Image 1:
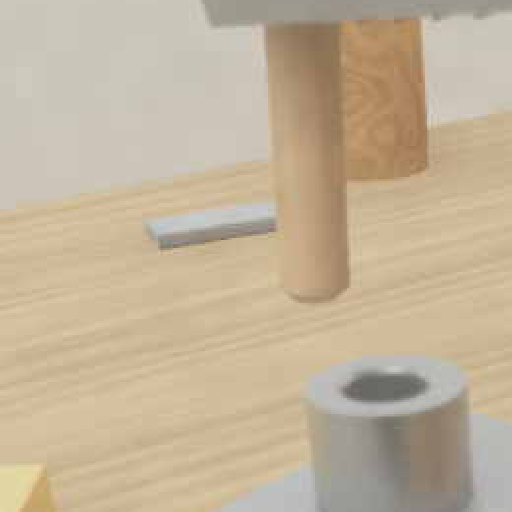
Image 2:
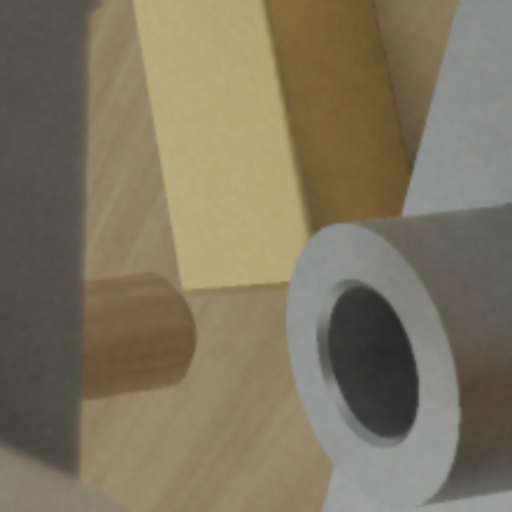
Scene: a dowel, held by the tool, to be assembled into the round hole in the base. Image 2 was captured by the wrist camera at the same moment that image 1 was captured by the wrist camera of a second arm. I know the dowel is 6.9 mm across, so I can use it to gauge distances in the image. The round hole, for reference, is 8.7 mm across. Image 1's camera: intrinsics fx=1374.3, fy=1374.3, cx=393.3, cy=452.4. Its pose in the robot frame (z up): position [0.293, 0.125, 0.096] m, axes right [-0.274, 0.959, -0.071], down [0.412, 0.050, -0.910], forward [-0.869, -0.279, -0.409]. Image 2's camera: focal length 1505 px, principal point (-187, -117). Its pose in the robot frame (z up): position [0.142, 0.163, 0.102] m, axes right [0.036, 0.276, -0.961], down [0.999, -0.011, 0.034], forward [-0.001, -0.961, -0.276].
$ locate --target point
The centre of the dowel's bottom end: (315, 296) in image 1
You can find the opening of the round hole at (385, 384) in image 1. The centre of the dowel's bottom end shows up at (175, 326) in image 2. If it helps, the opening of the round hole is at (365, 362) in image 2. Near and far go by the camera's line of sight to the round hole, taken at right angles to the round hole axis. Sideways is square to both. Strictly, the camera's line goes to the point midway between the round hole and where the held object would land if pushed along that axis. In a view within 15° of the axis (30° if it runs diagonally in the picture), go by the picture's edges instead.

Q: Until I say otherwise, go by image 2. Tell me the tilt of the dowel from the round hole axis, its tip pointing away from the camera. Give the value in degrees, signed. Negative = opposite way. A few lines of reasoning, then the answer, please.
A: If it were straight, the dowel would be seen about 62° from end-on
It's seen about 60° from end-on
Its tail end leans 62 - 60 = 2° towards the camera, so its tip points away from the camera
Answer: +2

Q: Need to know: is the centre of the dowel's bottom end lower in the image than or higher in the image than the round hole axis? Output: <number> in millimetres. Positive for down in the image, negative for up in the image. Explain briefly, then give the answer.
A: Tip at (175, 326), round hole at (365, 362)
Gap along the axis ≈ 8.6 mm
Pushed straight in, it lands at (296, 310)
Its miss has a component of 60.8 px up in the image
Scale that way ≈ 17.13 px/mm
Offset = 60.8 / 17.13 = 3.5 mm
Answer: -3.5

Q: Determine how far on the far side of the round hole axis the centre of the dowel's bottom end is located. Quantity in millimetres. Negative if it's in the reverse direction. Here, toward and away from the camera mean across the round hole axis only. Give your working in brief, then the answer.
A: Image 2: tip at (175, 326), round hole at (365, 362)
Image 1: tip at (315, 296), round hole at (385, 384)
Let g be the gap along the axis, d the offset away from image 2's camera, and s the offset downward in image 2
s ≈ -3.5 mm
In image 2 it looks 10.6 mm out along the axis: 0.83 g + 0.56 d + 0.01 s = 10.6
In image 1 it looks -6.3 mm across the axis (right is positive): -1.0 d + 0.03 s = -6.3
Solving: g = 8.6 mm, d = 6.2 mm
Answer: +6.2

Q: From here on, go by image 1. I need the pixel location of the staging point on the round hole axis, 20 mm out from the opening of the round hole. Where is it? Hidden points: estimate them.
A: (369, 186)

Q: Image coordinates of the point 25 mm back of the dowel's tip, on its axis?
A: (301, 36)

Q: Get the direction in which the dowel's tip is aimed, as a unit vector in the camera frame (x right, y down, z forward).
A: [0.02, 0.90, 0.43]

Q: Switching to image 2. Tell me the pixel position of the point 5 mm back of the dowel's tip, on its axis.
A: (105, 337)

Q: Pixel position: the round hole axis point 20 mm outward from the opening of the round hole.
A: (58, 405)

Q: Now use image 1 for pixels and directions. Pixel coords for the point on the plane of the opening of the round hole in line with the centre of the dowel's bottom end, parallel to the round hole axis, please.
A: (323, 377)

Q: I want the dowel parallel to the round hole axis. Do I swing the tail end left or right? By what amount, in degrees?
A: Left, 3°
